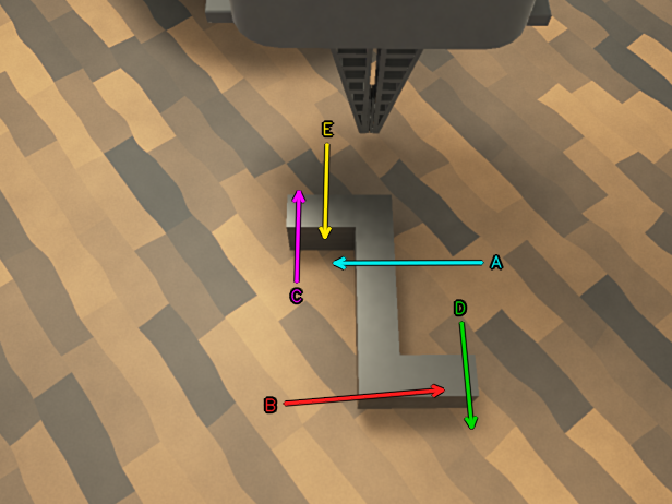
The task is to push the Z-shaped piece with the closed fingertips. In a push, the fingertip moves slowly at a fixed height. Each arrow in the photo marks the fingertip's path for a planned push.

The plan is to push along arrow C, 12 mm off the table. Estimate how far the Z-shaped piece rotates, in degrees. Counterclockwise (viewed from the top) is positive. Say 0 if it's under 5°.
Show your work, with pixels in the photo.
The push goes from (296, 281) to (298, 192).
In the photo, it goes mostly up.
The center of mass is at (374, 298).
The push's line passes left of the center of mass.
Pushing up, left of the center of mass, turns it clockwise.
Answer: -15
